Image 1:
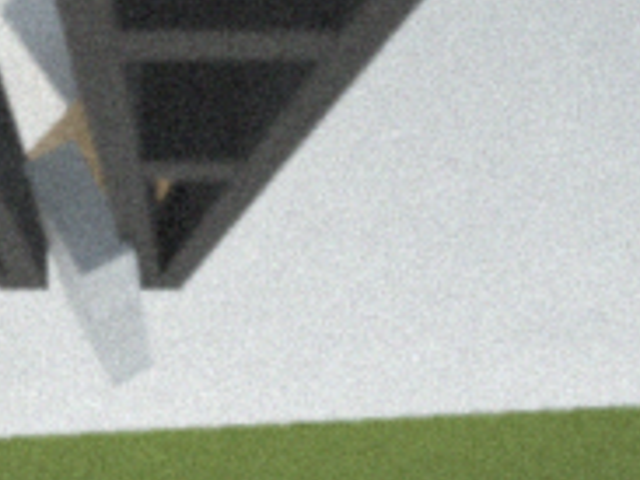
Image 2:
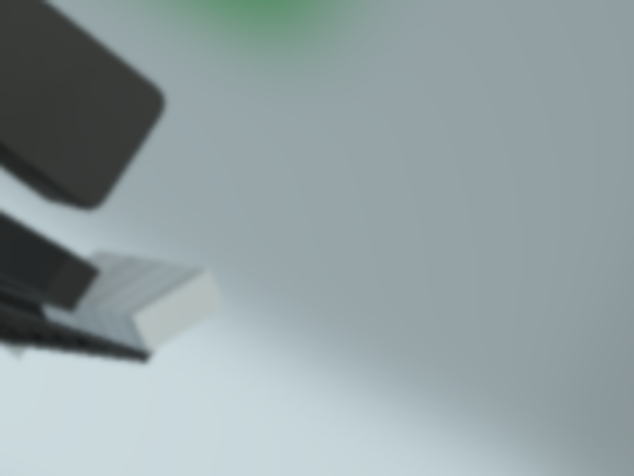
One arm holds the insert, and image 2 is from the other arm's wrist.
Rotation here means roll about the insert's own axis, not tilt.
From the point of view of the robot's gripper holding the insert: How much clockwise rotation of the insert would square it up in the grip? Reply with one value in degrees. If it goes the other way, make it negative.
+28.1
